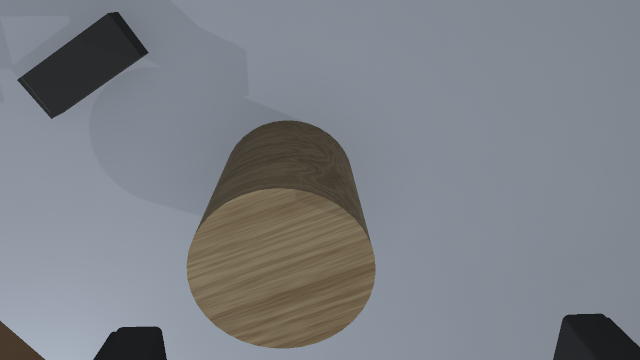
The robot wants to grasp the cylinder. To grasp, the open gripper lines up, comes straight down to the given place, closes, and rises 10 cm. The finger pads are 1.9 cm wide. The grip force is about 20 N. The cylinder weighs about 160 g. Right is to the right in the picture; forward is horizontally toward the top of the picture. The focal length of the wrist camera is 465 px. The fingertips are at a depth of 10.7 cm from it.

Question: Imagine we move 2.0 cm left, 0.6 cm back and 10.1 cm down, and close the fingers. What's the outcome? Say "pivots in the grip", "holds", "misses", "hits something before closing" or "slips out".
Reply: holds
